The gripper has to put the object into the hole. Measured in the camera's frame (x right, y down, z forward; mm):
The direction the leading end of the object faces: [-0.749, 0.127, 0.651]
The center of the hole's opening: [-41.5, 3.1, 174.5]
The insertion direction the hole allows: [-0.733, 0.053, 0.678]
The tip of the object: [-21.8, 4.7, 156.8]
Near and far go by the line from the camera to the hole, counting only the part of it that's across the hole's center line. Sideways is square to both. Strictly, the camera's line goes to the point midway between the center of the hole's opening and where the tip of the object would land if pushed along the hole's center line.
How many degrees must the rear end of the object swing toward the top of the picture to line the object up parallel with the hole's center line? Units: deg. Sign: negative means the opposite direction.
-4
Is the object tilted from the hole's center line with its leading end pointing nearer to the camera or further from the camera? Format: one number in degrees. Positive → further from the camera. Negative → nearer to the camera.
-2
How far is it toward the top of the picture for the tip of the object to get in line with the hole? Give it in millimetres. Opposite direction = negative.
3.0
